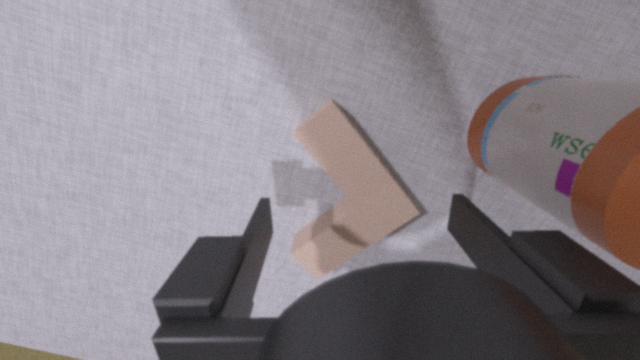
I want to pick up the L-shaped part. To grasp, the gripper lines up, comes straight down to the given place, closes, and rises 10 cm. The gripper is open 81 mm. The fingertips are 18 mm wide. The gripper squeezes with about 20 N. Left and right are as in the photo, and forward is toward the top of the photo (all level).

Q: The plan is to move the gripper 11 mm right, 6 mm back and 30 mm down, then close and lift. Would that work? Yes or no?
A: Yes
